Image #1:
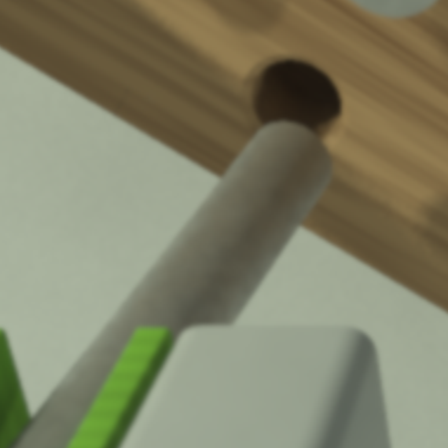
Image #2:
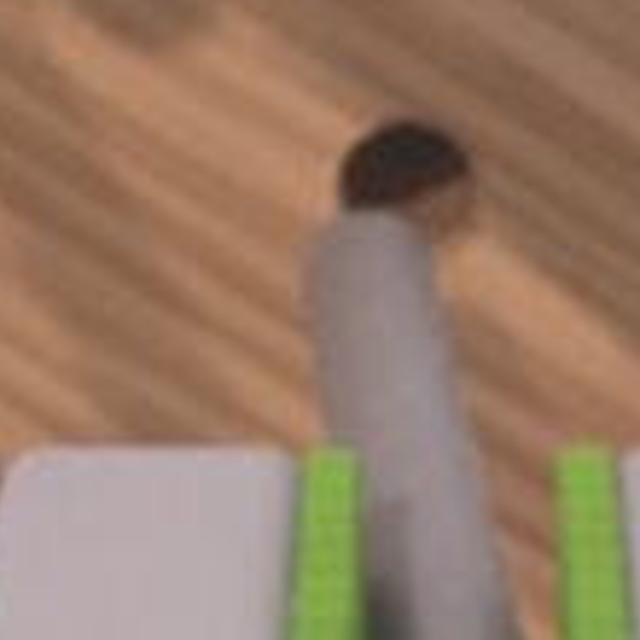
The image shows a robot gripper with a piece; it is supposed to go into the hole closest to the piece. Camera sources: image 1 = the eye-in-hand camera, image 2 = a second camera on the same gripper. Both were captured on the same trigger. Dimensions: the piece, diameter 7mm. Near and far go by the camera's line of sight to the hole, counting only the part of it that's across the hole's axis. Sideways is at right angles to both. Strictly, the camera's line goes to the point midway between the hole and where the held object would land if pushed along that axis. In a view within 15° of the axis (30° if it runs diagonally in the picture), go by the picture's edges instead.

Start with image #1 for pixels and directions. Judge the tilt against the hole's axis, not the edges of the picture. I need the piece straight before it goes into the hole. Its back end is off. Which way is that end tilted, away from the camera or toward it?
Away from the camera.

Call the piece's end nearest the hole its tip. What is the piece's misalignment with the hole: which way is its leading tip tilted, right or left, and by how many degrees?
Right, 4 degrees

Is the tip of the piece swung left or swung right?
It's swung right.

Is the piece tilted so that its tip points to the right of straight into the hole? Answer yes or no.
yes

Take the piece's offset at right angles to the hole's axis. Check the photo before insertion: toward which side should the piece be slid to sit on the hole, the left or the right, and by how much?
The left, 2.0 mm

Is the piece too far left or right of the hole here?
right

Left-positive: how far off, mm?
-2.0 mm
